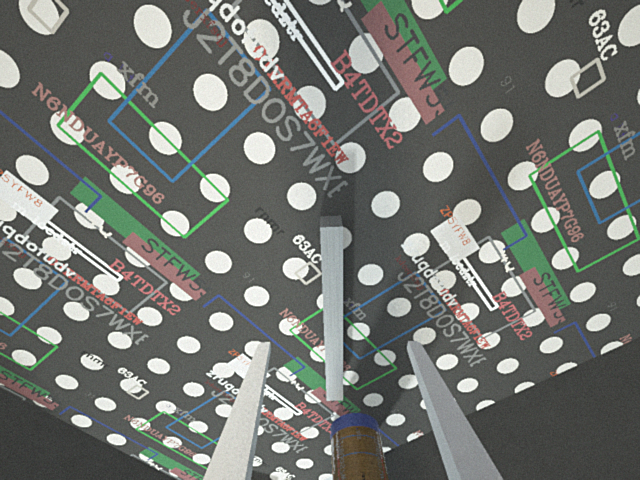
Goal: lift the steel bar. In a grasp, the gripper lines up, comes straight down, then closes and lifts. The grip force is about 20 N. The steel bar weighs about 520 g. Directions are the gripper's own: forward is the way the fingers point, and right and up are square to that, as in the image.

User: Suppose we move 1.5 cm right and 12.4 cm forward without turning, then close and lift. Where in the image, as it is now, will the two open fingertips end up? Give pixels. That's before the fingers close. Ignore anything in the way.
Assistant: [310, 224] and [385, 224]

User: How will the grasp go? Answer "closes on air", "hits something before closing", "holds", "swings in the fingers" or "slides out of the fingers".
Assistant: swings in the fingers
